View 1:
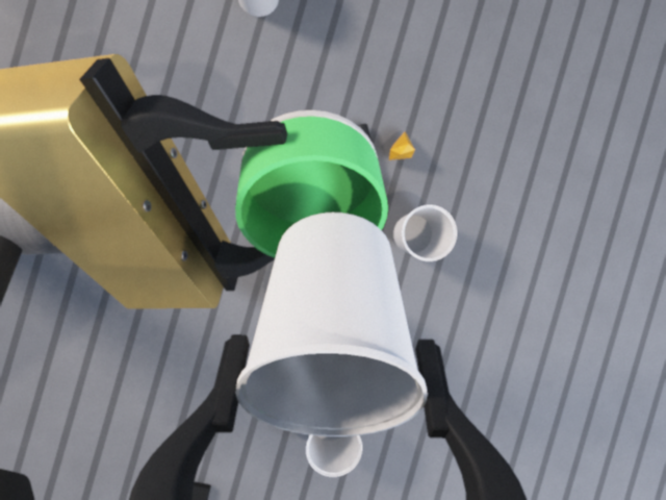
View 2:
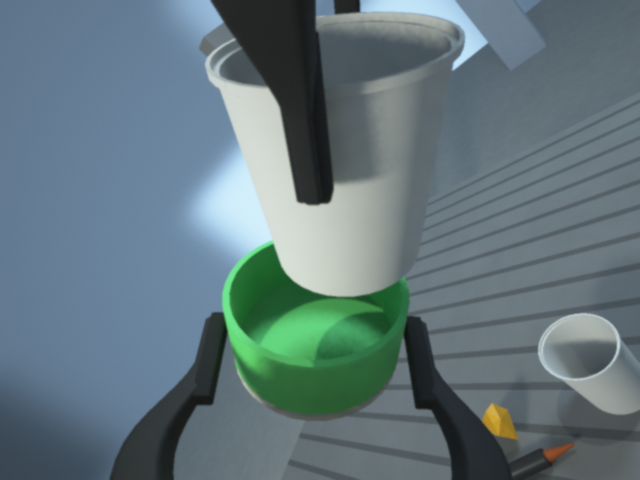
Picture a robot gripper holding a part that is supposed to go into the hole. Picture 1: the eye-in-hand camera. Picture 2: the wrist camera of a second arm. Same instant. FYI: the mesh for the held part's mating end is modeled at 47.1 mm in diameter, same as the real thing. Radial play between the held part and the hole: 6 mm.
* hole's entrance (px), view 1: (312, 217)
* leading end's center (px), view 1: (334, 256)
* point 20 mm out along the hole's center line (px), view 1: (314, 254)
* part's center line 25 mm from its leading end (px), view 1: (333, 304)
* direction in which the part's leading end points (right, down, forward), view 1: [0.02, -0.70, 0.71]
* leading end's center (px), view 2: (347, 242)
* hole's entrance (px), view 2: (316, 286)
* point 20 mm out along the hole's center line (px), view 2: (315, 240)
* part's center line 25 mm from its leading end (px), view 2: (342, 179)
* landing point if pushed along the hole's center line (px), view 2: (345, 273)
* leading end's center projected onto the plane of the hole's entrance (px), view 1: (332, 231)
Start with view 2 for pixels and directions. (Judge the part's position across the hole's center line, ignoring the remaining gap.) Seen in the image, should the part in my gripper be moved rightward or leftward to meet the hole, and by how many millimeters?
Leftward, 10.3 mm
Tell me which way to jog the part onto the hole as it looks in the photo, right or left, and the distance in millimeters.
Left, 10.3 millimeters
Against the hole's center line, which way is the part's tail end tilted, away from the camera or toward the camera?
toward
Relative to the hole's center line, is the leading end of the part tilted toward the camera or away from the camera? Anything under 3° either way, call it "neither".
away
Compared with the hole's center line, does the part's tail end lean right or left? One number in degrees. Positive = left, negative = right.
+6
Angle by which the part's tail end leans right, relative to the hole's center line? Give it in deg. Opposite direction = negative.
-6
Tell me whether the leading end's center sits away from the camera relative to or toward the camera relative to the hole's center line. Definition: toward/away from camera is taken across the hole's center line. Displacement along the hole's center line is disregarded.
away
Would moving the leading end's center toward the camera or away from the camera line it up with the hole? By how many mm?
toward, 7.1 mm
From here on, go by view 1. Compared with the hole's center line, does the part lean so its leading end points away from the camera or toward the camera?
away
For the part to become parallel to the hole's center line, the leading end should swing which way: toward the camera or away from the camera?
toward
